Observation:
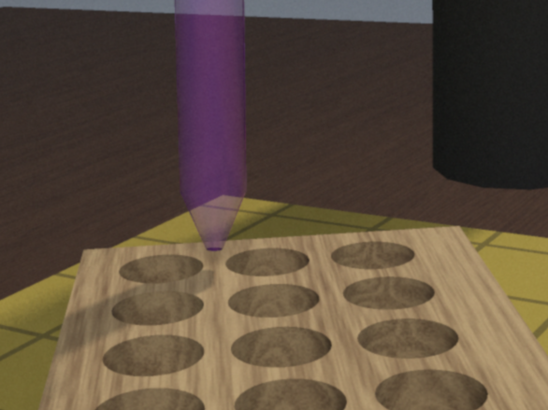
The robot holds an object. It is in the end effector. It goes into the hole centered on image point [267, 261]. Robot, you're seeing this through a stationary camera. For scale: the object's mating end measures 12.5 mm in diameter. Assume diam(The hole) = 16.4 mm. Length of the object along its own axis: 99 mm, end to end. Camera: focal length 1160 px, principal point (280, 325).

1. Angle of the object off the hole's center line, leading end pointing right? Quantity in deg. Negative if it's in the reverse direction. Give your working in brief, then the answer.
Leading end at (214, 249)
30 mm back along its center line: (211, 90)
If it were straight, that would be at (203, 92)
The difference has a component of 7.7 px right
At about 5.49 px/mm, that's 7.7 / 5.49 = 1.4 mm
Its upper end leans asin(1.4 / 30) = 3° that way, so its leading end points left
=> -3
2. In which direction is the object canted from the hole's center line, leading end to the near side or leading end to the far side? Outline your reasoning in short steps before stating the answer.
Leading end at (214, 249)
30 mm back along its center line: (211, 90)
If it were straight, that would be at (203, 92)
The difference has a component of 2.8 px to the far side
At about 1.08 px/mm, that's 2.8 / 1.08 = 2.6 mm
Its upper end leans asin(2.6 / 30) = 5° that way, so its leading end points to the near side
=> near side
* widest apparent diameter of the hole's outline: 84 px
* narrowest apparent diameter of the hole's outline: 28 px
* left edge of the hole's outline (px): (225, 264)
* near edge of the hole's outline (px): (269, 276)
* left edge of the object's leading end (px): (206, 249)
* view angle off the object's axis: 76°
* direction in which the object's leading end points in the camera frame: [0.00, 0.95, 0.30]
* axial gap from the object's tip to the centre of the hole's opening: 3.9 mm
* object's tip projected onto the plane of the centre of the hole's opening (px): (215, 268)
